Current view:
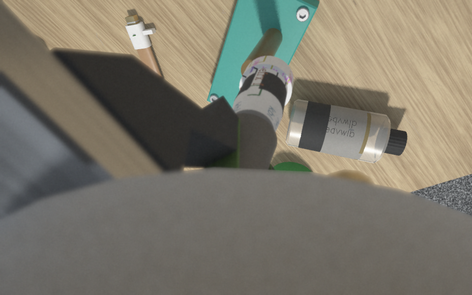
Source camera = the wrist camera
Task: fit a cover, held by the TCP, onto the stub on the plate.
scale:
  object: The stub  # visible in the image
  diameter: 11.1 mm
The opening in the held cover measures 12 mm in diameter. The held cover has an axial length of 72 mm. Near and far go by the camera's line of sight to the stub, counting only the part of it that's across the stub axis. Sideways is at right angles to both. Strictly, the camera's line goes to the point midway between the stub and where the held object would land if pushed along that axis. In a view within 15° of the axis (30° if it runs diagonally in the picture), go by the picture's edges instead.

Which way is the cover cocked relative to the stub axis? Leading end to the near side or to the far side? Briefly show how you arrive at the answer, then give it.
If it were straight, the cover would be seen about 28° from end-on
It's seen about 25° from end-on
Its rear end leans 28 - 25 = 3° to the near side, so its leading end points to the far side
Answer: far side
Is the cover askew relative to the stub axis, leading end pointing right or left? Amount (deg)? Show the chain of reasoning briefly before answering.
Leading end at (268, 80)
50 mm back along its center line: (240, 157)
If it were straight, that would be at (230, 159)
The difference has a component of 8.3 px right
At about 3.69 px/mm, that's 8.3 / 3.69 = 2.2 mm
Its rear end leans asin(2.2 / 50) = 3° that way, so its leading end points left
Answer: 3 deg left
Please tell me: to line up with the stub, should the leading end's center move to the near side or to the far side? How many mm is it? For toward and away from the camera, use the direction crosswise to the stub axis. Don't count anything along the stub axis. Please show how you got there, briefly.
Leading end at (268, 80), stub at (252, 71)
Gap along the axis ≈ 13.0 mm
Pushed straight on, it lands at (274, 67)
Its miss has a component of 14.5 px to the near side
Scale that way ≈ 2.1 px/mm
Offset = 14.5 / 2.1 = 6.9 mm
Answer: 6.9 mm to the far side
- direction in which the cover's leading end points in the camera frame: [0.23, -0.61, 0.76]
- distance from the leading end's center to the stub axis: 10.4 mm
